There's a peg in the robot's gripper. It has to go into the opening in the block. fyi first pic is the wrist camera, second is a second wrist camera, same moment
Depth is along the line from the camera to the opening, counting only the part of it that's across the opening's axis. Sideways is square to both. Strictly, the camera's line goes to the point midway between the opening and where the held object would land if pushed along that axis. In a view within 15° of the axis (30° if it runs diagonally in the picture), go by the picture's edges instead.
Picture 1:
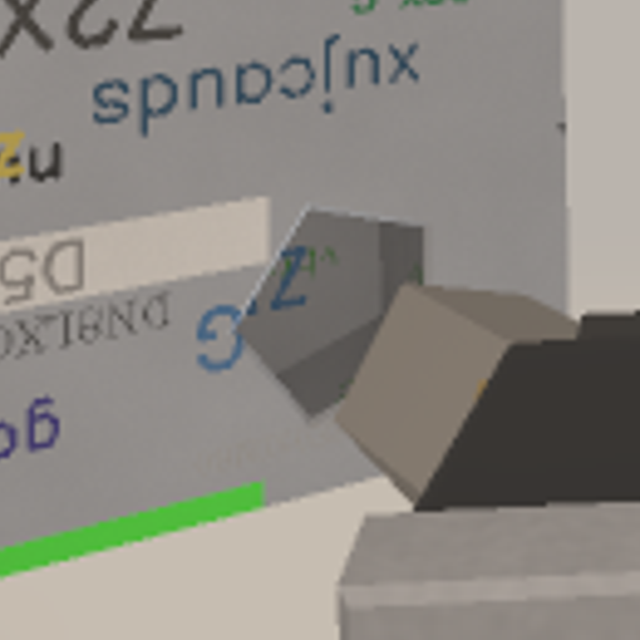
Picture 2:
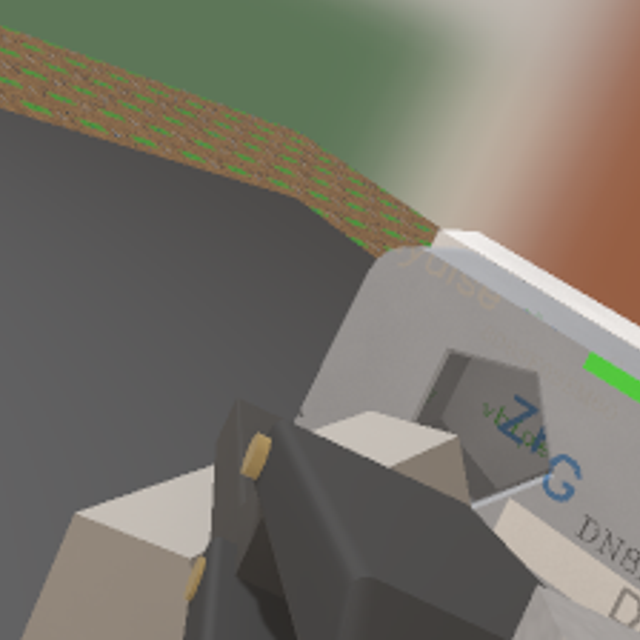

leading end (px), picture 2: [405, 491]
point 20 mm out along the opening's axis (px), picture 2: [454, 438]
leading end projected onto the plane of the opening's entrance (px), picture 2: [484, 453]

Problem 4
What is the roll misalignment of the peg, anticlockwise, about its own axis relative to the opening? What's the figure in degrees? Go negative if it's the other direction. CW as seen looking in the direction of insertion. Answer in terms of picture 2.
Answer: 2
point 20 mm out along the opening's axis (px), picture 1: [387, 346]
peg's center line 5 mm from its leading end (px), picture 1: [460, 397]
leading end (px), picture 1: [445, 387]
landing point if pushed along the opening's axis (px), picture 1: [323, 282]
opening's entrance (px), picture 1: [344, 308]
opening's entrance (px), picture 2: [481, 426]
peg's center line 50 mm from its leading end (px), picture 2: [278, 556]

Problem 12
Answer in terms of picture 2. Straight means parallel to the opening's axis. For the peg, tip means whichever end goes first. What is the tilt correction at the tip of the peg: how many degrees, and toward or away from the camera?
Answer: 3° away from the camera

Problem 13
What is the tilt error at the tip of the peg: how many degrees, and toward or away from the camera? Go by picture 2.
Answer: 3° toward the camera
